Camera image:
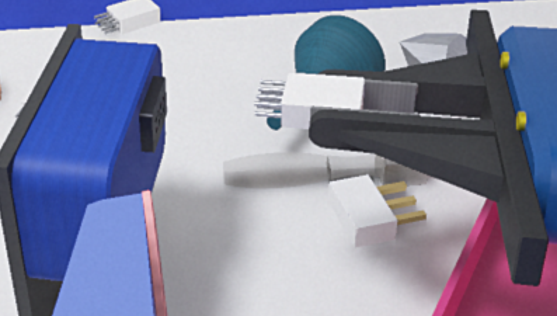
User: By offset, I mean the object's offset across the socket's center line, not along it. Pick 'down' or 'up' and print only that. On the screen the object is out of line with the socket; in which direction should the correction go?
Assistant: down
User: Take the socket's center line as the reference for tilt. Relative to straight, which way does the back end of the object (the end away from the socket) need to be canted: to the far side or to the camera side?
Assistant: Far side
